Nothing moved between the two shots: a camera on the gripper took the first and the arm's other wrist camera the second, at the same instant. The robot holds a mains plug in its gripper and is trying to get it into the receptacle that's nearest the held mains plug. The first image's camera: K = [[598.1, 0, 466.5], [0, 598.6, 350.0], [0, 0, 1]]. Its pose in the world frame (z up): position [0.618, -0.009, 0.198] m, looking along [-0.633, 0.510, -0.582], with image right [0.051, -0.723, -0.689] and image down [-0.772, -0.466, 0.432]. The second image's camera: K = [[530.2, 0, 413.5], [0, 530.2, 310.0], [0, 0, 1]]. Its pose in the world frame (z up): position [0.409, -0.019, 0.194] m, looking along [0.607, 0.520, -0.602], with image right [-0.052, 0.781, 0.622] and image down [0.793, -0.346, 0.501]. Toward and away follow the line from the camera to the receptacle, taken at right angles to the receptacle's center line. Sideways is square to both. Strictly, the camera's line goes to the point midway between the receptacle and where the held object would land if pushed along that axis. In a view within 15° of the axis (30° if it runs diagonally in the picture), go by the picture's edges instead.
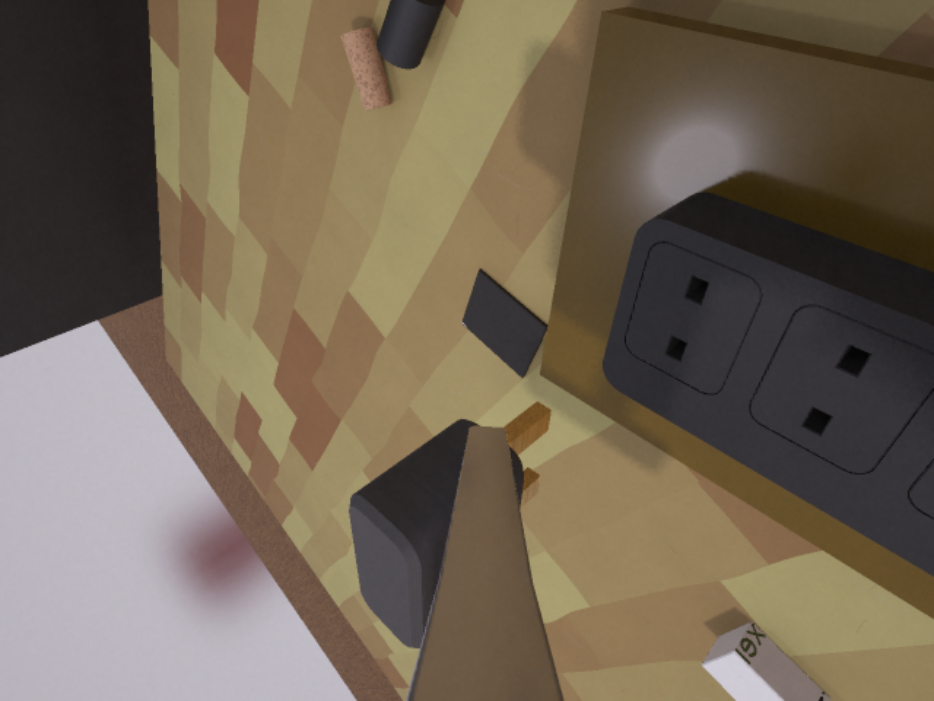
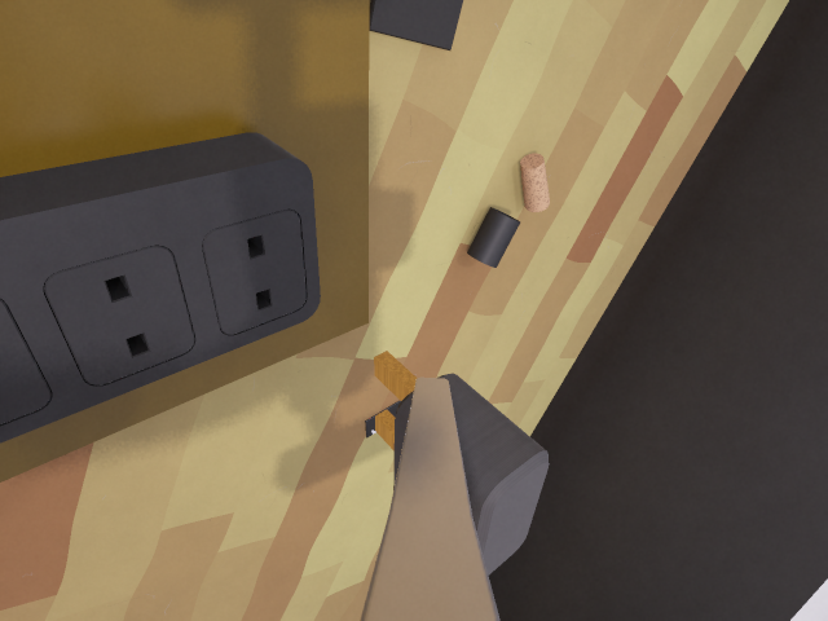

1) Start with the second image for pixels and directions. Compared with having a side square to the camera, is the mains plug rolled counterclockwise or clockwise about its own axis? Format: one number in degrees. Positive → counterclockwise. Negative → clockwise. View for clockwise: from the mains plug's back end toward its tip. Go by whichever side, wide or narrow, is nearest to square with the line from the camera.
-28
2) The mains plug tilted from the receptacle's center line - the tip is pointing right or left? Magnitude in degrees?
0°
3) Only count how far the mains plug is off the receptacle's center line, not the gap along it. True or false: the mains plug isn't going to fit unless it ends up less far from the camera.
False
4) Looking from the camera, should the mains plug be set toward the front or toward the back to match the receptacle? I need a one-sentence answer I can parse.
It should be set toward the back.
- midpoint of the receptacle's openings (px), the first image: [685, 320]
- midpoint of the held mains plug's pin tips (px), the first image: [538, 448]
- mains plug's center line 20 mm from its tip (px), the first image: [481, 497]
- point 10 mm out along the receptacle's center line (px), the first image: [669, 334]
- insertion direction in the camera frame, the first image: [0.69, -0.43, 0.58]
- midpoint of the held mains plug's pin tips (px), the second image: [379, 391]
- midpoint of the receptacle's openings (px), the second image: [260, 274]
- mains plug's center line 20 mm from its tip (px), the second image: [428, 440]
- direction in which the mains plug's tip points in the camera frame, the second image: [-0.63, -0.50, 0.60]
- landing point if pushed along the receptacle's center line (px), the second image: [260, 270]
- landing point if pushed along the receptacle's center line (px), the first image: [683, 325]
